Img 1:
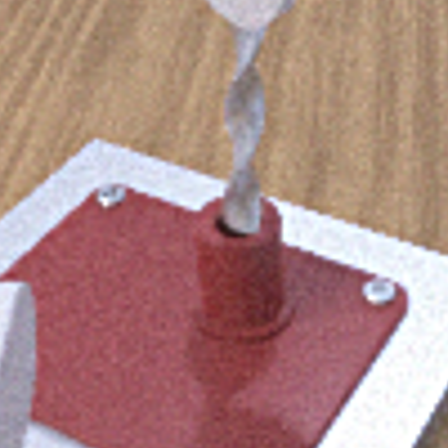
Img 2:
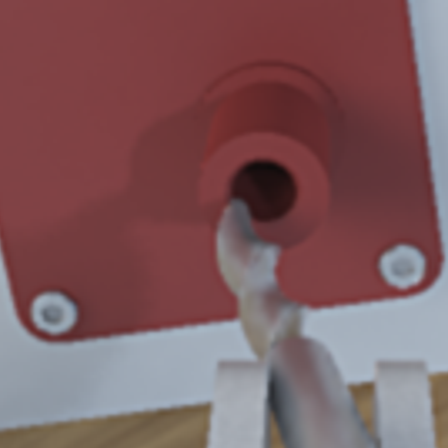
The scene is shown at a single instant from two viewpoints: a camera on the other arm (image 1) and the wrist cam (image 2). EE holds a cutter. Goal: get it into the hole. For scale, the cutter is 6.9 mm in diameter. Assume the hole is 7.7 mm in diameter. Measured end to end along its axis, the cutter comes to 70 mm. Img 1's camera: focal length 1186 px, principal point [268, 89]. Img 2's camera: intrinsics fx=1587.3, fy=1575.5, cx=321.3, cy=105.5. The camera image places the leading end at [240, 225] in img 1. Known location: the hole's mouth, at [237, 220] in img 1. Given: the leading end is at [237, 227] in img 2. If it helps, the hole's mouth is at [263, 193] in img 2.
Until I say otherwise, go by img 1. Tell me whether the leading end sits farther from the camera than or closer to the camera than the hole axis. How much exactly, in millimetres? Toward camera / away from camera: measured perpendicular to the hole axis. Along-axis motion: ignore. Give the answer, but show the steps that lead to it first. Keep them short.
Img 1: leading end at [240, 225], hole at [237, 220]
Img 2: leading end at [237, 227], hole at [263, 193]
Let g be the gap along the axis, d the offset away from img 1's camera, and s the offset to the right in img 1
s ≈ 0.4 mm
In img 1 it looks -0.9 mm out along the axis: 0.77 g + 0.64 d = -0.9
In img 2 it looks 4.1 mm out along the axis: 0.39 g - 0.69 d + 0.61 s = 4.1
Solving: g = 2.4 mm, d = -4.3 mm
Answer: Closer, 4.3 mm

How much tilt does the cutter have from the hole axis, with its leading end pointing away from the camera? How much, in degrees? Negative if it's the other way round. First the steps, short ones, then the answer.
If it were straight, the cutter would be seen about 50° from end-on
It's seen about 61° from end-on
Its rear end leans 61 - 50 = 11° farther from the camera, so its leading end points closer to the camera
Answer: -11

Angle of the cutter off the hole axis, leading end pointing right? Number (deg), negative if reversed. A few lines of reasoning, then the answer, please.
Leading end at [240, 225]
30 mm back along its center line: [245, 57]
If it were straight, that would be at [231, 74]
The difference has a component of 15.4 px right
At about 6.45 px/mm, that's 15.4 / 6.45 = 2.4 mm
Its rear end leans asin(2.4 / 30) = 5° that way, so its leading end points left
Answer: -5

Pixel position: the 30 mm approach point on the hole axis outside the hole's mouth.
[228, 72]

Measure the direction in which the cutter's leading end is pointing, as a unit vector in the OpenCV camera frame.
[-0.04, 0.93, 0.38]

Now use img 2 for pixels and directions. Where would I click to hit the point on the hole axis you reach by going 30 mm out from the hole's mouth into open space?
[251, 312]

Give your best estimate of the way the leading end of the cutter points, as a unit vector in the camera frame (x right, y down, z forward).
[-0.19, -0.26, 0.95]

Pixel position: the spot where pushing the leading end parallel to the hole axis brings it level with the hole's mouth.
[238, 219]

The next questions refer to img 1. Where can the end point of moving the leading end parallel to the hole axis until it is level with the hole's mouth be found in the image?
[241, 236]

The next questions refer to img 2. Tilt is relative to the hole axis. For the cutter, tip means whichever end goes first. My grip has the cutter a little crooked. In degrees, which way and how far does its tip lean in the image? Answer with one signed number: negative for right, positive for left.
11°

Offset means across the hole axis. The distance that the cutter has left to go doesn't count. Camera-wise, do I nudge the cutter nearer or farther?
nearer
